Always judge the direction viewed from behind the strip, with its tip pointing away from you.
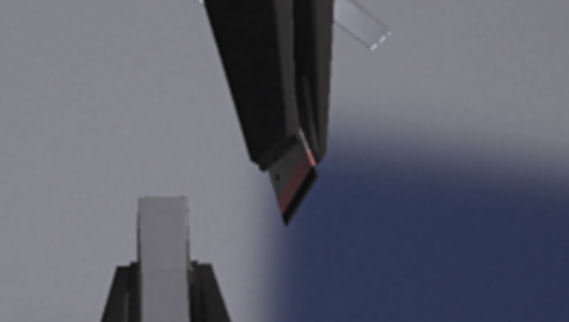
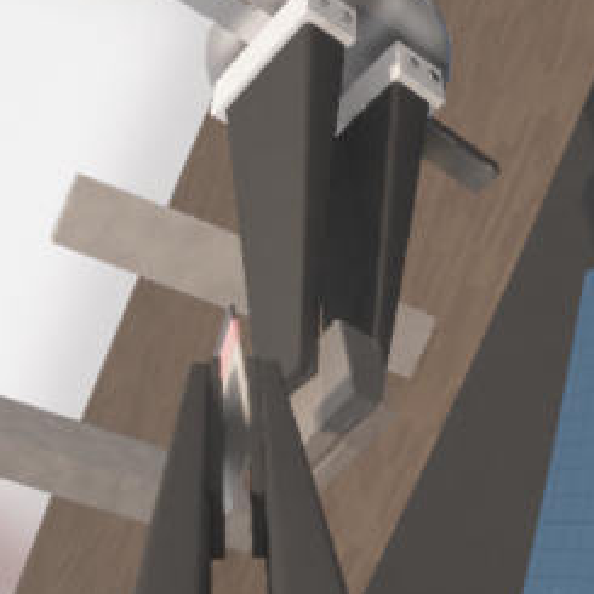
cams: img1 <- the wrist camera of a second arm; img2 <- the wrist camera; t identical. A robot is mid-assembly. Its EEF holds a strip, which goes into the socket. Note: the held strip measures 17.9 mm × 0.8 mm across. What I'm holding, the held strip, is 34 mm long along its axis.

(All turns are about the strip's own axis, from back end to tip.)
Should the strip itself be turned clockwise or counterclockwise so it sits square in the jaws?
counterclockwise
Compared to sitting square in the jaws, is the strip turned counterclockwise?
no
